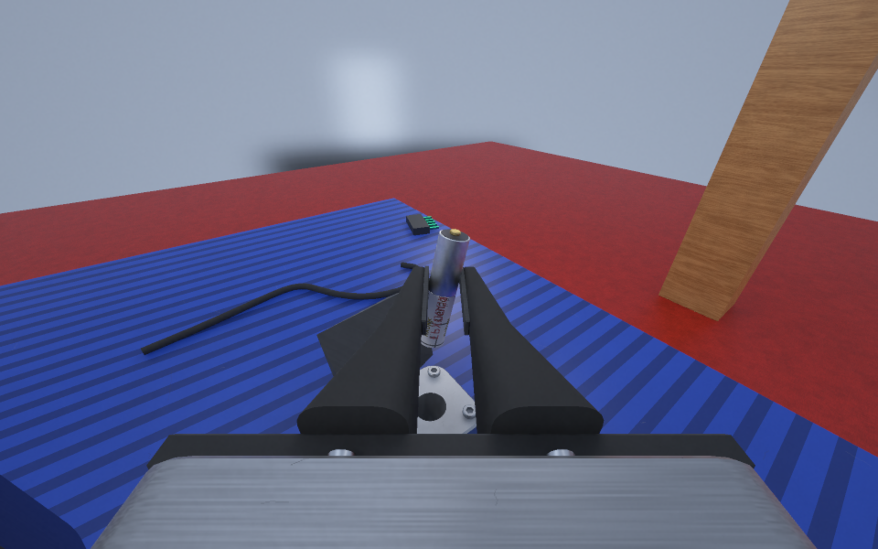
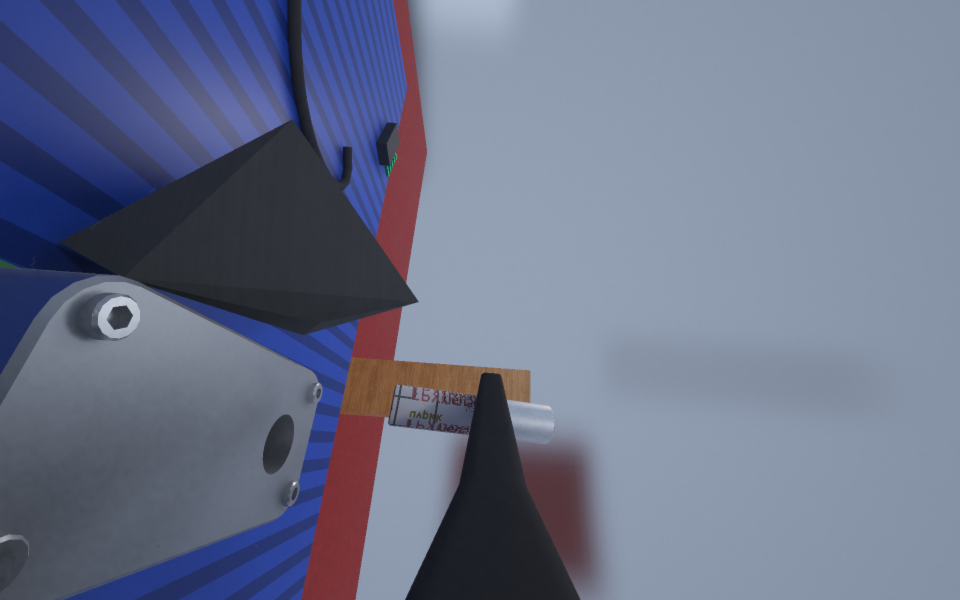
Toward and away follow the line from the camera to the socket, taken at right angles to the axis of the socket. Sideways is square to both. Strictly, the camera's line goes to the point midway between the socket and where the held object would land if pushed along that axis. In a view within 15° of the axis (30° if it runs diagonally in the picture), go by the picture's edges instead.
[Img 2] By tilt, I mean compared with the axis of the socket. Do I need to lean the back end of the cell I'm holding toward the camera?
Yes.
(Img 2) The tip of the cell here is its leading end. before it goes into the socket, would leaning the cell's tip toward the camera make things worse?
yes
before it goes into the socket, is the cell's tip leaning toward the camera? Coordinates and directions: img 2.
yes
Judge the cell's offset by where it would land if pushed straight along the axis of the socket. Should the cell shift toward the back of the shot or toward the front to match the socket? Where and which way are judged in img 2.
Toward the front
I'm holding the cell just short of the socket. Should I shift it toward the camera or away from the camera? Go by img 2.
I should shift it toward the camera.
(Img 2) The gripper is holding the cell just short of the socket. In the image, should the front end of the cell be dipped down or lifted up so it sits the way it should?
down
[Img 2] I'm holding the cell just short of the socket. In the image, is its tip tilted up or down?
Up
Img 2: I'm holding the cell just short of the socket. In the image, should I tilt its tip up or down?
Down
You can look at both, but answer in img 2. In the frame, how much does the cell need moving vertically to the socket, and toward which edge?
11 mm, toward the bottom edge
